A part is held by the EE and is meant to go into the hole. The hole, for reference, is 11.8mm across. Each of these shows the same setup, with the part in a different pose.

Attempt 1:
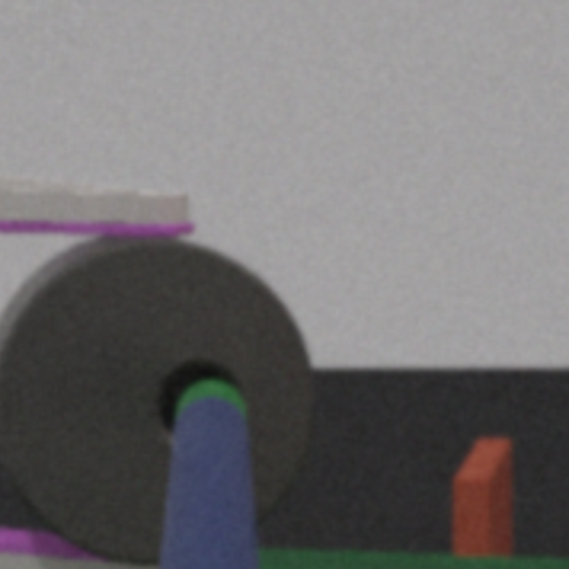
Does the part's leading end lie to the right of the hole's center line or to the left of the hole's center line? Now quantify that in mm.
Right, 0.2 mm

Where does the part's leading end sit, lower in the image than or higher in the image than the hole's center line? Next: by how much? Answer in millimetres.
Higher, 0.2 mm

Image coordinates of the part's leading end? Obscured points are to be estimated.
[211, 414]

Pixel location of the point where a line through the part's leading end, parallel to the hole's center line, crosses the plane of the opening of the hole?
[201, 406]

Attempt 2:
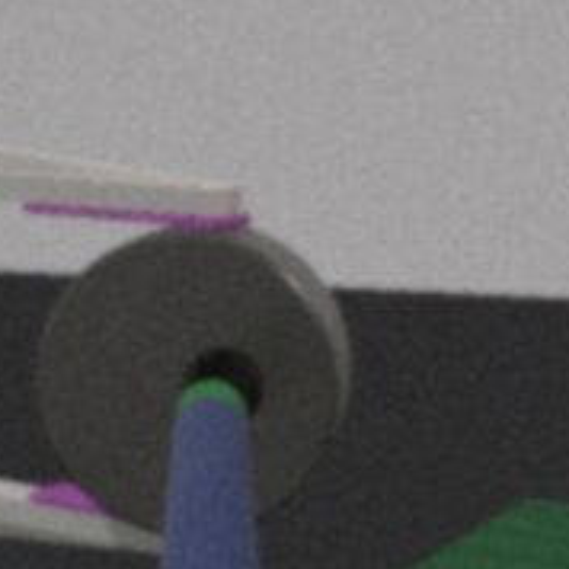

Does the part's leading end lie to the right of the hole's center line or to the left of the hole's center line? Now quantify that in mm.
Right, 1.8 mm

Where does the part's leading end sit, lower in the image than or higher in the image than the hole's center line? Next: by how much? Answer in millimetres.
Higher, 1.0 mm

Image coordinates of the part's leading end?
[211, 414]

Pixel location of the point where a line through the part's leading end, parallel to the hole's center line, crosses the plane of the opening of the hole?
[236, 386]

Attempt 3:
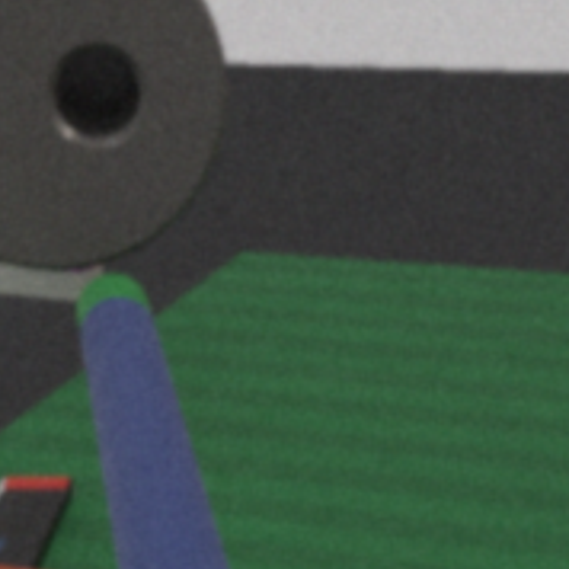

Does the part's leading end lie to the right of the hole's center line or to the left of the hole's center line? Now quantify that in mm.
Right, 1.4 mm

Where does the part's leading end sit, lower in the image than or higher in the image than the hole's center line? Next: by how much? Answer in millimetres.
Lower, 28.3 mm

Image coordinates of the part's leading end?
[112, 307]

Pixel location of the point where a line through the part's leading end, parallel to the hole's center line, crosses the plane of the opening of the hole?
[112, 300]

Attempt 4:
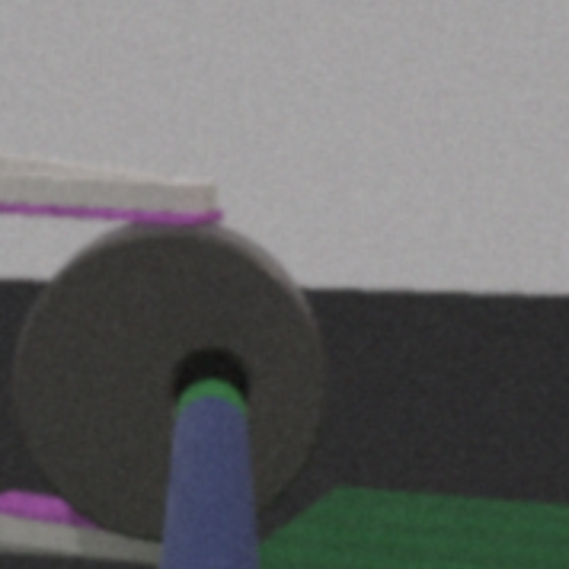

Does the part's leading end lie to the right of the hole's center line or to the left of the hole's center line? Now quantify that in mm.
0.0 mm

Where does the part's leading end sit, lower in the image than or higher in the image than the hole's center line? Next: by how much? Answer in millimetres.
0.0 mm

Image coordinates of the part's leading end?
[211, 414]

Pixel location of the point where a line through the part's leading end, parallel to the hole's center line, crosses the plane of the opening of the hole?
[211, 392]

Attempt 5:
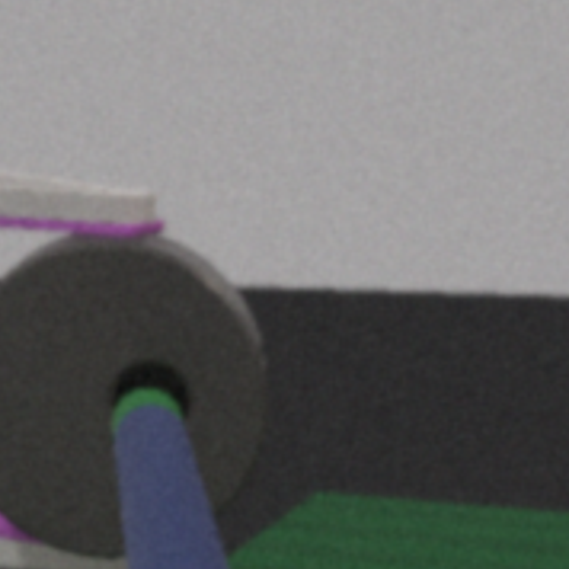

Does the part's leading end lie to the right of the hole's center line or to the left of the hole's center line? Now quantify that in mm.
Left, 0.1 mm

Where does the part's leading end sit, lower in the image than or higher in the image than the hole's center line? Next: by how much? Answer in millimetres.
Higher, 0.1 mm

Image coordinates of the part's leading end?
[147, 422]

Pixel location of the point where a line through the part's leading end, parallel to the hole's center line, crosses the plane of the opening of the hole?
[150, 406]

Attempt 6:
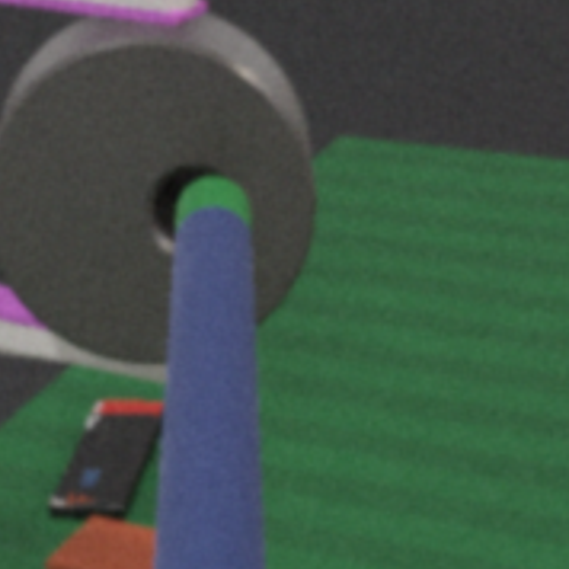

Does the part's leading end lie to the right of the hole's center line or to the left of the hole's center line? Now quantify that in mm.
Right, 2.9 mm

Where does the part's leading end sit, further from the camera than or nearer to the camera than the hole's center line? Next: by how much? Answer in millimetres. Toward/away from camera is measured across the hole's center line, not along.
Nearer, 4.3 mm

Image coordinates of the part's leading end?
[213, 211]

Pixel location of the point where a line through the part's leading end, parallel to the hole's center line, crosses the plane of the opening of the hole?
[213, 182]

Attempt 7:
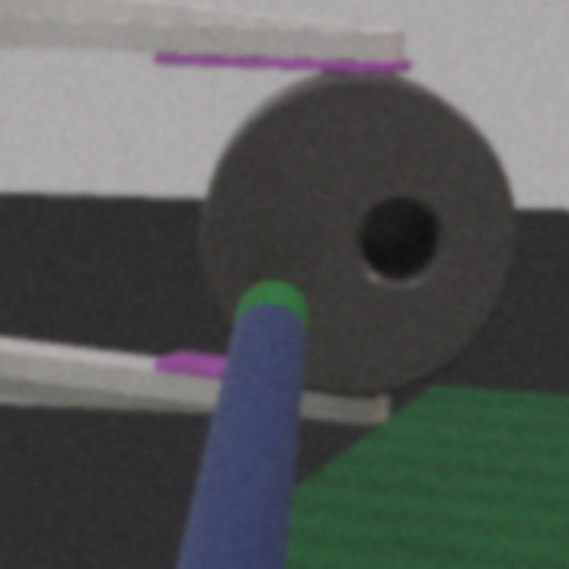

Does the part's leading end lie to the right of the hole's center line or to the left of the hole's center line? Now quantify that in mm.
Left, 19.5 mm

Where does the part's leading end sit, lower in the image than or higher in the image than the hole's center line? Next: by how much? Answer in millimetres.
Lower, 6.3 mm

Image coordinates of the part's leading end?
[273, 314]

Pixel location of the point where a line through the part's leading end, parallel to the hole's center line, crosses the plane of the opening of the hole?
[272, 284]

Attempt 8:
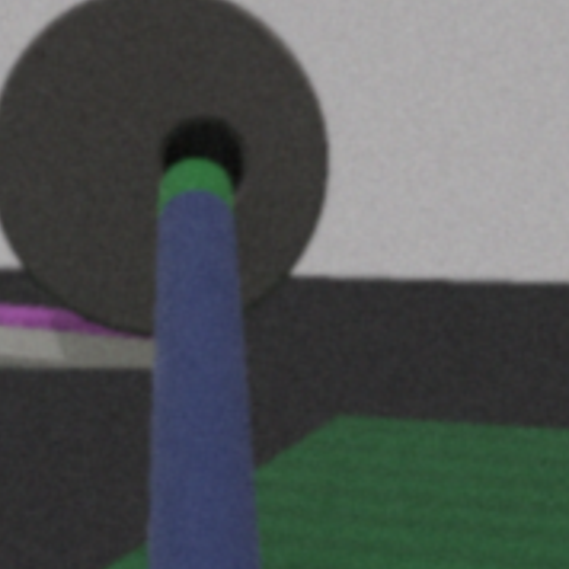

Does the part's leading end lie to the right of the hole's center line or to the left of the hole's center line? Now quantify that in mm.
Left, 1.0 mm

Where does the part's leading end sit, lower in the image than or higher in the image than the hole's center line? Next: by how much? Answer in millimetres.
Lower, 2.9 mm

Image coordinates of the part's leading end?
[195, 193]

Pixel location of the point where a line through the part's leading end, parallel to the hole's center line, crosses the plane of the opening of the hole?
[196, 188]
